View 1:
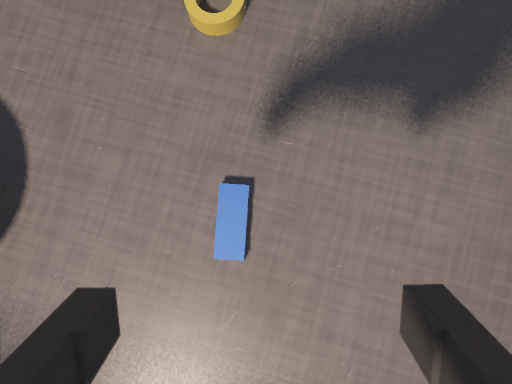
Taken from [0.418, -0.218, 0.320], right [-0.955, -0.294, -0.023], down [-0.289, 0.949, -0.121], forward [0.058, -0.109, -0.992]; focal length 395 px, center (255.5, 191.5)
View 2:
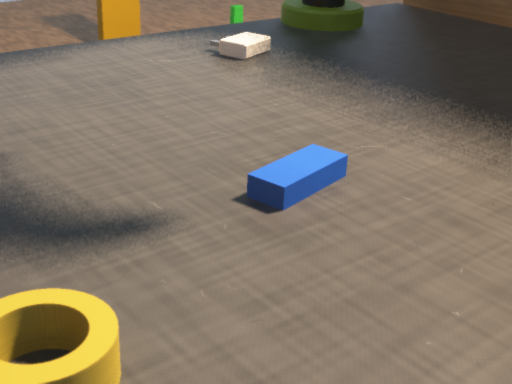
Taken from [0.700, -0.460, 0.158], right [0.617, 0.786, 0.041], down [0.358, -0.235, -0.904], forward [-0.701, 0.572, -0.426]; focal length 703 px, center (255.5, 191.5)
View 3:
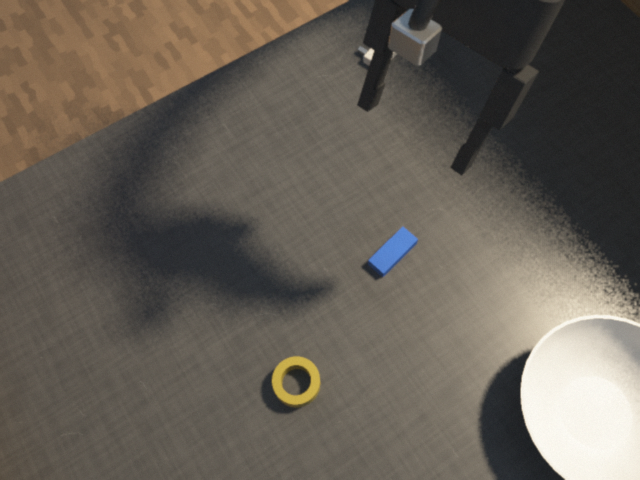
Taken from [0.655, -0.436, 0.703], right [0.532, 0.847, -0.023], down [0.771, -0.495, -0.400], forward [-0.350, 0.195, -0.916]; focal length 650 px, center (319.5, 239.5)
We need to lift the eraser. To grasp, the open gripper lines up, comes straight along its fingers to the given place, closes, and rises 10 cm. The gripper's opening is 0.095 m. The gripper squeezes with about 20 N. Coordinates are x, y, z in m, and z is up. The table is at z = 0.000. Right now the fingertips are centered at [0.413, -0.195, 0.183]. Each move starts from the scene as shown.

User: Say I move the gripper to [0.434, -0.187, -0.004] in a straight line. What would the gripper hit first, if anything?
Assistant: The table

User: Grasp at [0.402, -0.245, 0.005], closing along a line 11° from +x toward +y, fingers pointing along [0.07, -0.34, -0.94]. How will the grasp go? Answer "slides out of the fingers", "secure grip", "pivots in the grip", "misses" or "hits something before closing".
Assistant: hits something before closing

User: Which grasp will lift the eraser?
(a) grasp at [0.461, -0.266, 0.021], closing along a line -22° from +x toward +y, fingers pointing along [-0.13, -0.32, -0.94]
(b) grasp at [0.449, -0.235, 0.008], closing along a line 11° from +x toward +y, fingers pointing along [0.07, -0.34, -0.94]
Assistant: (b)

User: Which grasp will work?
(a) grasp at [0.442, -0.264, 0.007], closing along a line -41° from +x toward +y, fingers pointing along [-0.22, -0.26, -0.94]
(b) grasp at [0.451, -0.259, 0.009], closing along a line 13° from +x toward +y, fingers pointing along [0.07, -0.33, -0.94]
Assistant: (b)
